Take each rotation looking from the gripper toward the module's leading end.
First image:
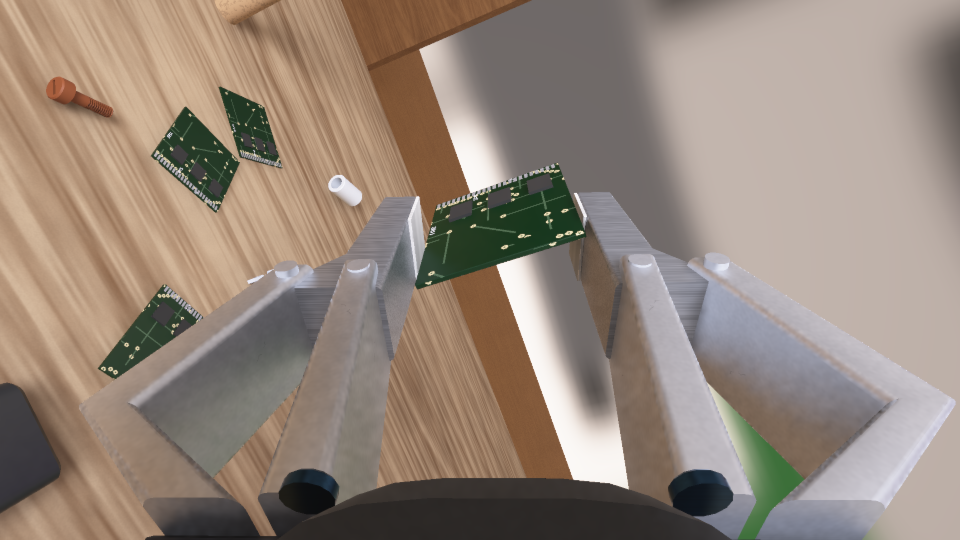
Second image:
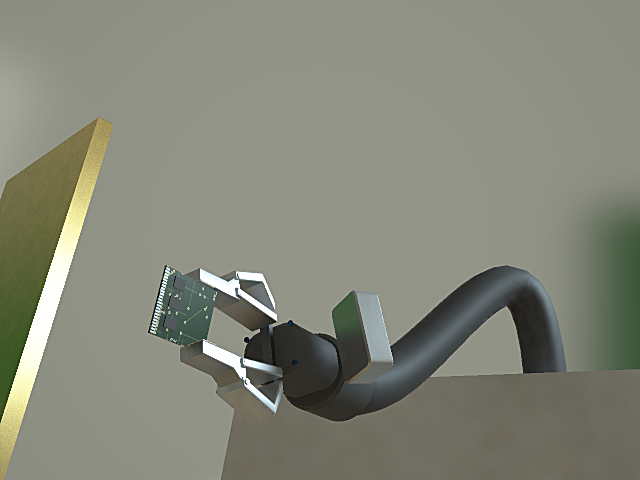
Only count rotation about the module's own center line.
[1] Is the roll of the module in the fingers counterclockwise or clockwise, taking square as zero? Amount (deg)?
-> 19 degrees counterclockwise
